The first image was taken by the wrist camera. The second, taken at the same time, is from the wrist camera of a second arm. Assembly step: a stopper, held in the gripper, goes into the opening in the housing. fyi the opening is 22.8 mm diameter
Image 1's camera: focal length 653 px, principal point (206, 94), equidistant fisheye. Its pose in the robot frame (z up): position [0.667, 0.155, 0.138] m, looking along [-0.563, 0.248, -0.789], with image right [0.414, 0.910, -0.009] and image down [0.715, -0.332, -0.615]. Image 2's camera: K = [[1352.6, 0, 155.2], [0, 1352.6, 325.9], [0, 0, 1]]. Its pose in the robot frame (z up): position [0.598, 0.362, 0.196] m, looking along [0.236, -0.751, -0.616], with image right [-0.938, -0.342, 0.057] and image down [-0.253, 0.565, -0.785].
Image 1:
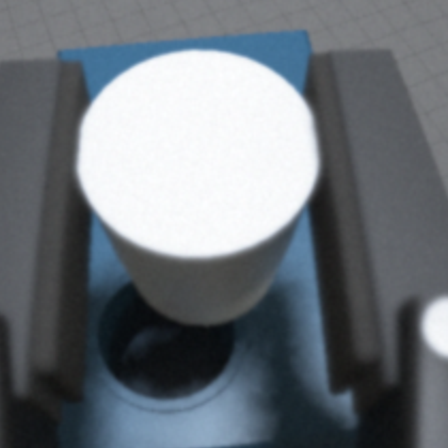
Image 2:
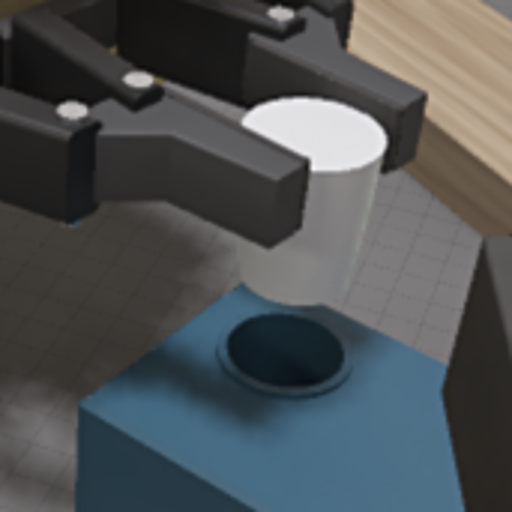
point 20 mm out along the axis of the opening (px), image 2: (297, 264)
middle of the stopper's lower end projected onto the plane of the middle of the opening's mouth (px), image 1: (205, 311)
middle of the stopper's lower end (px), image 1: (203, 255)
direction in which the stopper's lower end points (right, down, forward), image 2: [-0.05, 0.79, 0.61]
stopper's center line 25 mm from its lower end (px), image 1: (198, 159)
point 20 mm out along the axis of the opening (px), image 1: (156, 291)
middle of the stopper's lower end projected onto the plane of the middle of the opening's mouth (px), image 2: (279, 373)
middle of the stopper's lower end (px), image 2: (294, 272)
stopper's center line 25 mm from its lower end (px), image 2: (311, 149)
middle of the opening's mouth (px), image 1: (166, 333)
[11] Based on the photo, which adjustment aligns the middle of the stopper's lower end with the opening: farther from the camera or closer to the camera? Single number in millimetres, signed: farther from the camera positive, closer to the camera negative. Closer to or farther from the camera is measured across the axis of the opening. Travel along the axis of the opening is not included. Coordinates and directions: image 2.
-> 7.4
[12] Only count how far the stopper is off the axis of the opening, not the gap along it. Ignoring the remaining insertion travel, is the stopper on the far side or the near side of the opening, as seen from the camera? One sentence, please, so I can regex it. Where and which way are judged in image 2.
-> It is on the near side.
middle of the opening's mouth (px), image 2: (285, 349)
